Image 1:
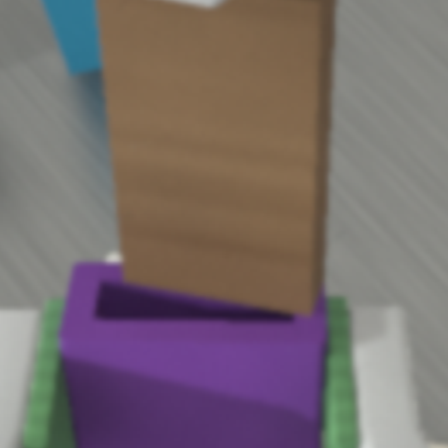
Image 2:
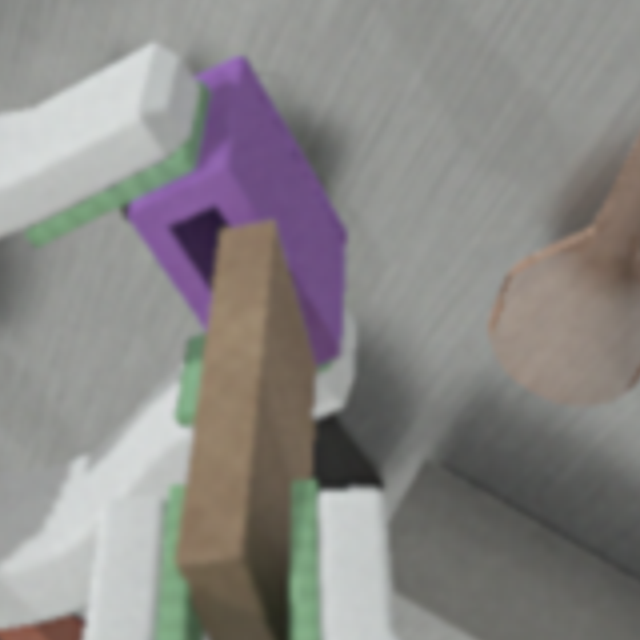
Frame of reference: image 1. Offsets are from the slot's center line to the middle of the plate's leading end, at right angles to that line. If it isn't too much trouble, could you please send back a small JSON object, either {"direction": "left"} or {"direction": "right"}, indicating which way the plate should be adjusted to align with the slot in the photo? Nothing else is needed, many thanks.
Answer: {"direction": "left"}
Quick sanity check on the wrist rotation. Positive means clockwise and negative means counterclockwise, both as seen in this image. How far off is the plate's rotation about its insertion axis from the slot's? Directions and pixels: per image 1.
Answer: 14.7°
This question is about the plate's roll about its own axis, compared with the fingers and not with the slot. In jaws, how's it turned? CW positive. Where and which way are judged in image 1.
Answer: -11.8°
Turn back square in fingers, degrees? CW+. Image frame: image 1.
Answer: +11.8°
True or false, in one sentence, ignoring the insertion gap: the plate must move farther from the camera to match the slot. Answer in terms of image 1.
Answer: False, it must not move farther from the camera.
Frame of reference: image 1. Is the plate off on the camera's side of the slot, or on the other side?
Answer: the other side
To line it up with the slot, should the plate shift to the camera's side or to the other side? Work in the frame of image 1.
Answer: the camera's side
